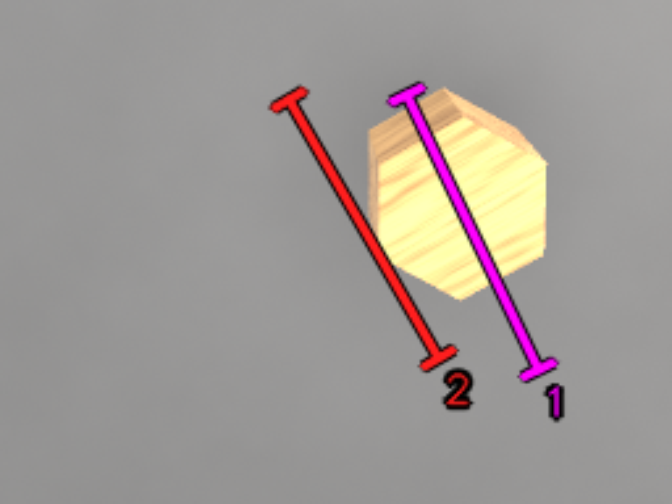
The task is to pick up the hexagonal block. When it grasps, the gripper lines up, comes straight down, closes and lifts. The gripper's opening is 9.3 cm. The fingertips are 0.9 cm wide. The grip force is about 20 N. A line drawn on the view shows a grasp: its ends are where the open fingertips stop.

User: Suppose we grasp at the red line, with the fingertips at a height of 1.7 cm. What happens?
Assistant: It slips out as the fingers close.
